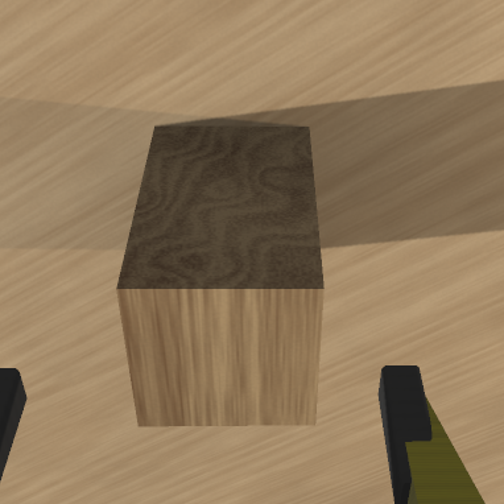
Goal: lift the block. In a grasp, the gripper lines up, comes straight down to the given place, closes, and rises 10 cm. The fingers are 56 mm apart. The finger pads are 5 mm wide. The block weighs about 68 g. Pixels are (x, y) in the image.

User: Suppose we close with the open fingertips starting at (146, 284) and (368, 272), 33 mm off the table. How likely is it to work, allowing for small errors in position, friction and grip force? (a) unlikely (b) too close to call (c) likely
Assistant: b
